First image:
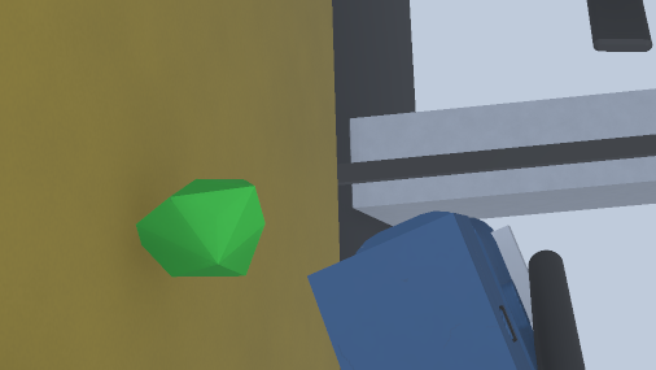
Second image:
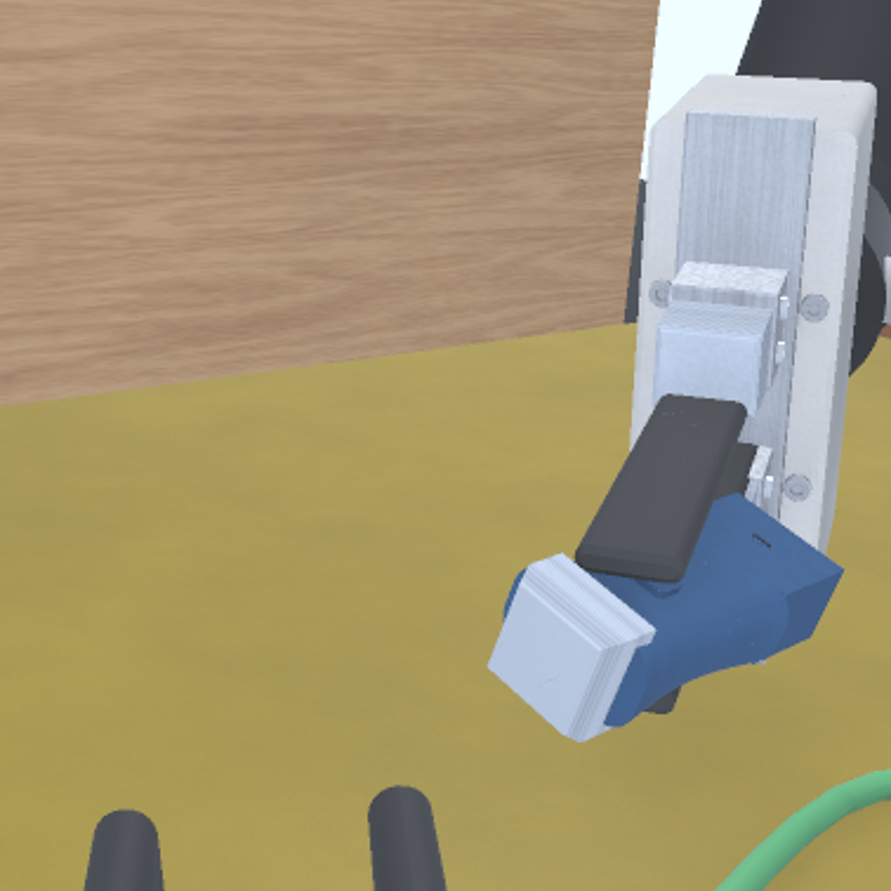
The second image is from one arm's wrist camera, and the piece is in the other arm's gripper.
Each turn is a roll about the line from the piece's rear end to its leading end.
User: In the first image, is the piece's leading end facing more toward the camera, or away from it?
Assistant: away

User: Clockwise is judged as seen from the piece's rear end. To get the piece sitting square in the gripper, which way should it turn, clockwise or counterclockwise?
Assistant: clockwise

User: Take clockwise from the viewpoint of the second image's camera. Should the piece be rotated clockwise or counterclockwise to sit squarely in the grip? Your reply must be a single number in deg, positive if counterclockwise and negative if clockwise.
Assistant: 18

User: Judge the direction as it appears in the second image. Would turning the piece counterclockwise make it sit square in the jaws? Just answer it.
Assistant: yes

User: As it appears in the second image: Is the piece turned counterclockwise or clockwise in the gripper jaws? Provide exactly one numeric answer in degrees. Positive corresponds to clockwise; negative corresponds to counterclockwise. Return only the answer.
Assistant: 18
